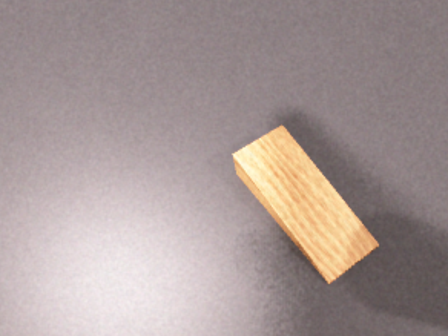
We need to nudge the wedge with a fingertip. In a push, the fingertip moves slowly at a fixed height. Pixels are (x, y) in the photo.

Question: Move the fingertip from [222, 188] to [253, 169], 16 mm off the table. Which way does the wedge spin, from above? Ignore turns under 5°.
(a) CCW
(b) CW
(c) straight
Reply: b
